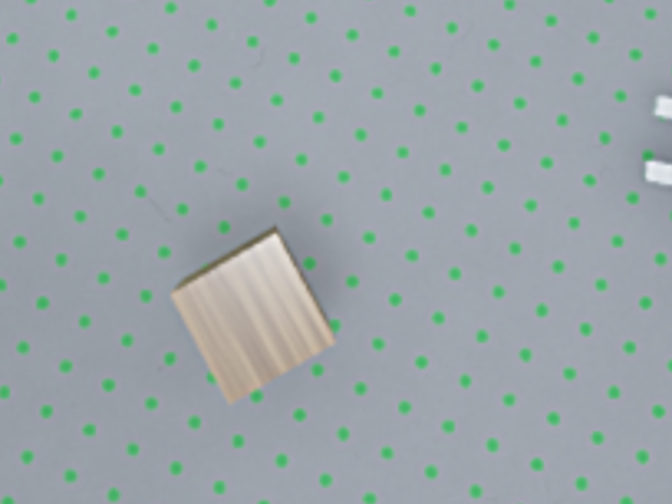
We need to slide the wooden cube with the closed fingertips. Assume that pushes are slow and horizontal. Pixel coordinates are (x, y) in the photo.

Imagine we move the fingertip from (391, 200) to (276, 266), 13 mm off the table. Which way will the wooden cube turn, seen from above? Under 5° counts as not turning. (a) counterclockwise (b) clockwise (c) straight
a

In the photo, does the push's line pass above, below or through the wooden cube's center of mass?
Above it

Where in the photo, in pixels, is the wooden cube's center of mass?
(254, 308)
